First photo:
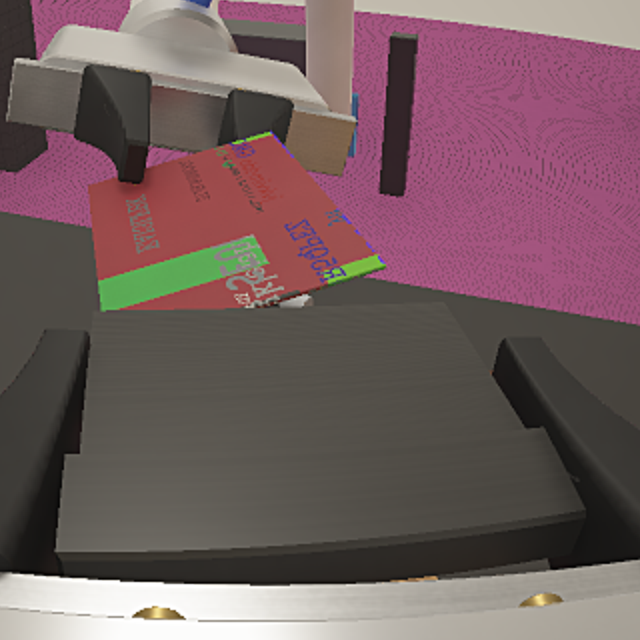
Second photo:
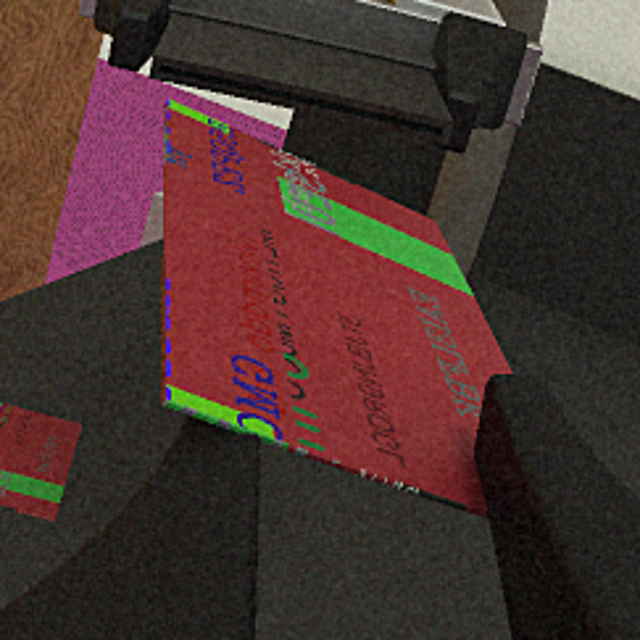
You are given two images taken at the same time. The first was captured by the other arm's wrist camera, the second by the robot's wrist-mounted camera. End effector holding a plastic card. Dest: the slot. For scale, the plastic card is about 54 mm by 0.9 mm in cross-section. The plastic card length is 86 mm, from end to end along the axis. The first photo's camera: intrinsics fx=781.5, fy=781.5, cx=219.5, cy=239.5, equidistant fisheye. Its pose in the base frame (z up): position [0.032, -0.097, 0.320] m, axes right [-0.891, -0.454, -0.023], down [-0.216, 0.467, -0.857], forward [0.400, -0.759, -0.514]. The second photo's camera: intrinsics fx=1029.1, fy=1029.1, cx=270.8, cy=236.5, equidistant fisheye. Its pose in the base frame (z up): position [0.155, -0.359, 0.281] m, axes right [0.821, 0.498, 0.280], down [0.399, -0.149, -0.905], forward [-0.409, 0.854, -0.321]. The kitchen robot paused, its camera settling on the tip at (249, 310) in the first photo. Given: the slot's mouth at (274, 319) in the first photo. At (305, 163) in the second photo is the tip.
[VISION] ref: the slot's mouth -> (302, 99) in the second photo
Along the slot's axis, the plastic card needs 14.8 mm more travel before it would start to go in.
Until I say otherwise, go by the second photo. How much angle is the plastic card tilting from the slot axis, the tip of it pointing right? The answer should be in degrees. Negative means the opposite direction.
-6
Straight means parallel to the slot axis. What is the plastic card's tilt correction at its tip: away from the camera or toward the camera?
The tip needs 2° away from the camera.
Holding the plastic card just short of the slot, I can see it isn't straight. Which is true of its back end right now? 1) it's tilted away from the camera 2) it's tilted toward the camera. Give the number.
1
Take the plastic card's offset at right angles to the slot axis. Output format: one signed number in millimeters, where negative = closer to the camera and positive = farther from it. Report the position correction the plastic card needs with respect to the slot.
-7
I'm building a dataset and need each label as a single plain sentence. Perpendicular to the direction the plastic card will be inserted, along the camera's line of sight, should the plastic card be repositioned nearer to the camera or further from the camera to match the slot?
It should be repositioned nearer to the camera.
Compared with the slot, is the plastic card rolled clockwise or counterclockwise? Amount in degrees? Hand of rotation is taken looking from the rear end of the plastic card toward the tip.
Clockwise, 15 deg
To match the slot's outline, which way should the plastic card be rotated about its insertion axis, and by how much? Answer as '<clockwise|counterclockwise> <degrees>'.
counterclockwise 15
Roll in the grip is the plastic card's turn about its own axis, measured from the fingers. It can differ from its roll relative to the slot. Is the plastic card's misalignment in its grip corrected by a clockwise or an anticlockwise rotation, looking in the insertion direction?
Anticlockwise
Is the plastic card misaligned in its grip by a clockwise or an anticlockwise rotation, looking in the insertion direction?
Clockwise
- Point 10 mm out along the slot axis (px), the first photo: (265, 289)
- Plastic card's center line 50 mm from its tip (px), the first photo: (202, 207)
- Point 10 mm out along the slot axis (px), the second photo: (303, 116)
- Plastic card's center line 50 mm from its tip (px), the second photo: (350, 310)
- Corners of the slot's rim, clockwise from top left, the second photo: (164, 65), (439, 127), (437, 134), (163, 73)
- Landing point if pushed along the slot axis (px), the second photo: (304, 135)
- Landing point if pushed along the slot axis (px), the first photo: (260, 355)
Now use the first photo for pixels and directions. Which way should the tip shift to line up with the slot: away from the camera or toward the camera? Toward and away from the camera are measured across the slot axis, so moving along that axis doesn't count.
Toward
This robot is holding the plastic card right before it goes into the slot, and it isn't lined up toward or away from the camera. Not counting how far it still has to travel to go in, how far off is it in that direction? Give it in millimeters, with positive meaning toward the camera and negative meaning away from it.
-6 mm
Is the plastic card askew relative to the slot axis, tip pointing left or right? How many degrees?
Right, 6 deg
